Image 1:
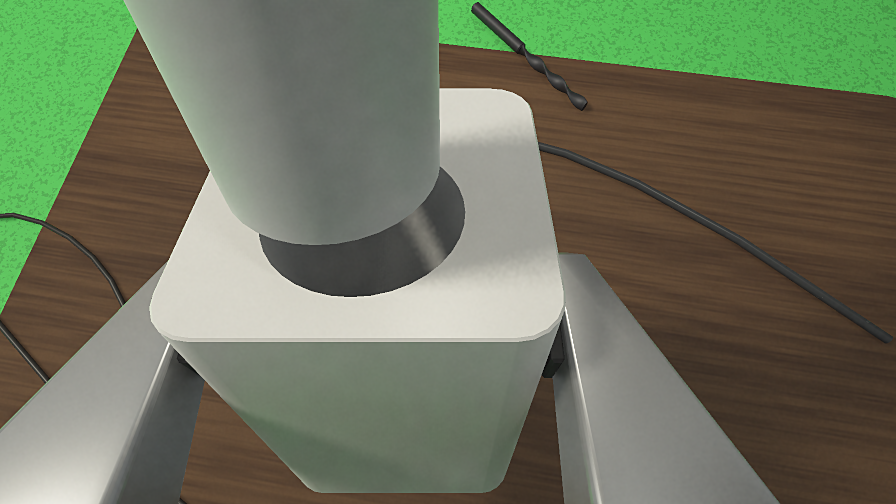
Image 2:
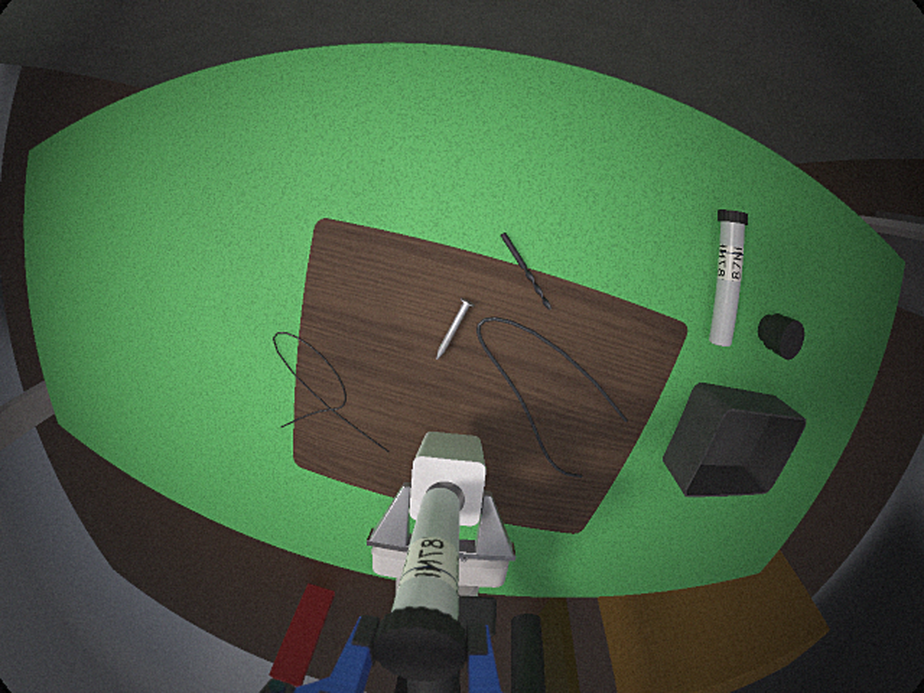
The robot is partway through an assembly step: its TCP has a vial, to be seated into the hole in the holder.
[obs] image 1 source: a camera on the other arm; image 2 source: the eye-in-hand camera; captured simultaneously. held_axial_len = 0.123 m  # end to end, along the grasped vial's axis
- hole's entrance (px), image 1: [363, 211]
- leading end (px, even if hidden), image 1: [335, 169]
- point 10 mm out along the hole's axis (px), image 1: [350, 148]
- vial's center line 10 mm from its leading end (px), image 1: [316, 91]
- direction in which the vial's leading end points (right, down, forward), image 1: [0.00, 0.63, 0.78]
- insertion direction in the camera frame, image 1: [0.00, 0.63, 0.78]
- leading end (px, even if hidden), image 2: [440, 504]
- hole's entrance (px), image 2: [444, 499]
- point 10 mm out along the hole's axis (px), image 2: [443, 506]
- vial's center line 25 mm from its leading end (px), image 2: [437, 523]
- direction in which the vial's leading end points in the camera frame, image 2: [0.00, 0.00, 1.00]
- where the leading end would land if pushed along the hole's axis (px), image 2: [441, 499]
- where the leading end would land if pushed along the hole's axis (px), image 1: [345, 213]

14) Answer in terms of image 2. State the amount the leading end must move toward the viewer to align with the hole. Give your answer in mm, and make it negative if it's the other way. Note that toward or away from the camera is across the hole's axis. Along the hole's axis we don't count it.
0.4

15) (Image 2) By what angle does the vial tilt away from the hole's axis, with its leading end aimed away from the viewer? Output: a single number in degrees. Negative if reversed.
0

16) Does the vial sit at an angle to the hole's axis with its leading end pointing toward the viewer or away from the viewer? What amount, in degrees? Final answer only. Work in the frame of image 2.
0°

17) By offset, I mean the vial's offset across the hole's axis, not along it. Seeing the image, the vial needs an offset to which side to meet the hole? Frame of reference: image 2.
The right

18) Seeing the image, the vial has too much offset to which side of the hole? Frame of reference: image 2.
The left

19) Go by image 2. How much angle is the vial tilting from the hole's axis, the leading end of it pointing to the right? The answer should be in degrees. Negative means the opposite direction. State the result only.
0

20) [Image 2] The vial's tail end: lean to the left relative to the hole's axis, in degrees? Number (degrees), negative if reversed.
0
